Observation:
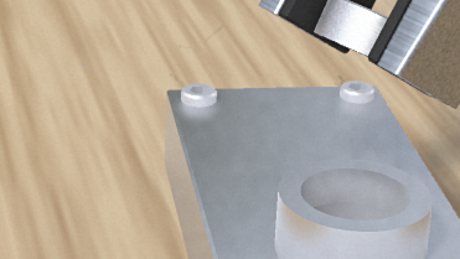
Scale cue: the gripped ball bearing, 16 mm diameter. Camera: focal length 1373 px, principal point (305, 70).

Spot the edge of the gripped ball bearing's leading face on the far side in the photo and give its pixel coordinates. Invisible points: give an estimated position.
(357, 52)
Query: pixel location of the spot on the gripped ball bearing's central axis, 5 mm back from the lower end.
(378, 23)
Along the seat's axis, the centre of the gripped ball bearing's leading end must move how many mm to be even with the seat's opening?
23.4 mm
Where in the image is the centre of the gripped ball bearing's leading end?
(363, 54)
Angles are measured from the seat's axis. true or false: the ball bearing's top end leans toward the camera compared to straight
false
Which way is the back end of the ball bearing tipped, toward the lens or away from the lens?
Away from the lens
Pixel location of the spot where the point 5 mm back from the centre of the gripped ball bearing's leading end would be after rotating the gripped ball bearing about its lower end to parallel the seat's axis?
(366, 22)
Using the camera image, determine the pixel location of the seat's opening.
(355, 193)
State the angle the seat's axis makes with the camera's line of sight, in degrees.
62.6 degrees
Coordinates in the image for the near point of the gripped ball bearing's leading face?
(370, 57)
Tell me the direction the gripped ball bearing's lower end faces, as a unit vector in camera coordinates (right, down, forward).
[-0.41, 0.91, 0.02]
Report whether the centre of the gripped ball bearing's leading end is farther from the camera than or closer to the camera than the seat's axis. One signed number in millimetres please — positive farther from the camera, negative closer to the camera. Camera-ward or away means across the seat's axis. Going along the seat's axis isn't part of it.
-1.7
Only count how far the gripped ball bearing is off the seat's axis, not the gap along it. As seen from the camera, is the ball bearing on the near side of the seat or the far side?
near
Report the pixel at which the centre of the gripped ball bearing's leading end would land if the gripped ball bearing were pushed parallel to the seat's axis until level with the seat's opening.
(350, 198)
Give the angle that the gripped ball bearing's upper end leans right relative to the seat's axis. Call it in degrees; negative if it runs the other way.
18.9
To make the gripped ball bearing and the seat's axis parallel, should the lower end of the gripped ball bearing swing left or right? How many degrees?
Right, 18.9 degrees
